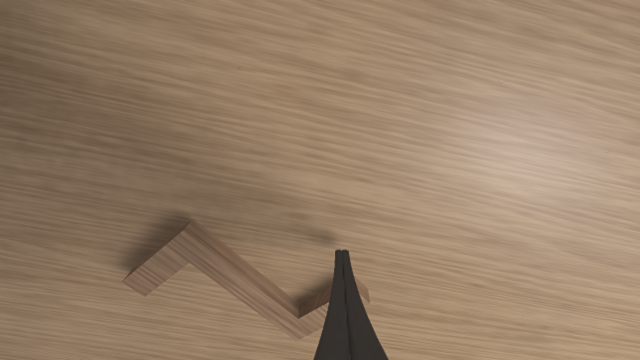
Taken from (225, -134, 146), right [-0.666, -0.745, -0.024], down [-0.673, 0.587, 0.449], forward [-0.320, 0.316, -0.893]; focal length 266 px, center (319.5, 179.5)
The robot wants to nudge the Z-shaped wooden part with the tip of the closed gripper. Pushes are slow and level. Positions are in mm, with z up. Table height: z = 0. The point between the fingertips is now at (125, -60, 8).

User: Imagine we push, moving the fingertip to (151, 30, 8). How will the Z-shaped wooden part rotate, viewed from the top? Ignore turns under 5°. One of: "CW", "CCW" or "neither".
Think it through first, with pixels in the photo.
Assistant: The push goes from (341, 252) to (226, 292).
In the photo, it goes mostly left.
The center of mass is at (249, 285).
The push's line passes through the center of mass.
Pushing left, through the center of mass, slides it with almost no turn.
Answer: neither

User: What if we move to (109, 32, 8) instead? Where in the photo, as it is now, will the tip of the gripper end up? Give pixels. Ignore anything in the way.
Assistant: (265, 322)

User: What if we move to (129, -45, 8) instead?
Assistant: (321, 260)
